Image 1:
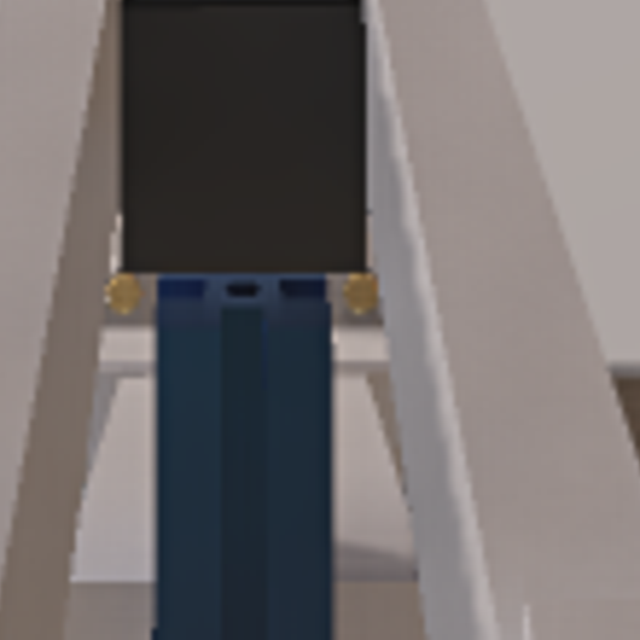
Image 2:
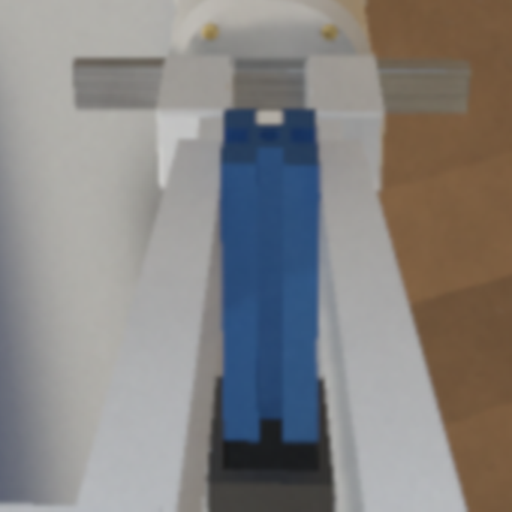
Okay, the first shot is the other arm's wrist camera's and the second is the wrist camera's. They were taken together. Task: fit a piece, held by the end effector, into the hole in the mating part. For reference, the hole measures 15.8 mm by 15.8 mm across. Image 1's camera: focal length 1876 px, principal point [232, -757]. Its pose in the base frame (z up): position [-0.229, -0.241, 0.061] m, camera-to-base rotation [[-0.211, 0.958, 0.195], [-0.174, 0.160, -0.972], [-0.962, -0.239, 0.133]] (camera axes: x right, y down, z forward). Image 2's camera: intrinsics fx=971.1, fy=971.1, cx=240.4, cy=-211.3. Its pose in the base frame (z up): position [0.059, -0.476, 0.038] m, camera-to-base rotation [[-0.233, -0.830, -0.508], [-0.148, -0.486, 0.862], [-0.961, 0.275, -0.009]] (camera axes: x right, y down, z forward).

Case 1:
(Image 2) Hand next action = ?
It's lined up and straight, so slide it straight in.
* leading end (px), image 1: [242, 289]
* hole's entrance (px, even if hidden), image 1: [242, 222]
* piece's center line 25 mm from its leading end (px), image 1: [244, 597]
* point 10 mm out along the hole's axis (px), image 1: [243, 343]
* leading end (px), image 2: [270, 401]
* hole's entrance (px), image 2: [270, 427]
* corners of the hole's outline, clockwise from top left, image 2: [226, 387], [315, 389], [319, 471], [222, 469]
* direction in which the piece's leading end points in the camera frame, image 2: [0.01, 0.97, 0.24]
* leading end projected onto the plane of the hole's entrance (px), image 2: [270, 428]
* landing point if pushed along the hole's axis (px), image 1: [242, 220]
